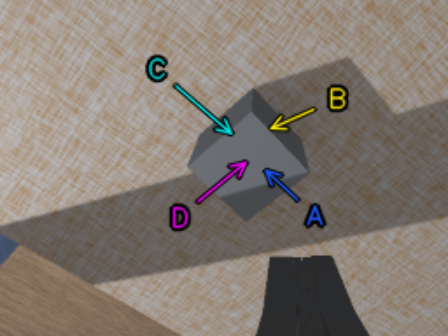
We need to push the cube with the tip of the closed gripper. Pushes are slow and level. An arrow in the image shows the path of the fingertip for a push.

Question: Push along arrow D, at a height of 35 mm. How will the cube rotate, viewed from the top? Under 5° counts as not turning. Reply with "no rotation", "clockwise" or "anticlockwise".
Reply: no rotation
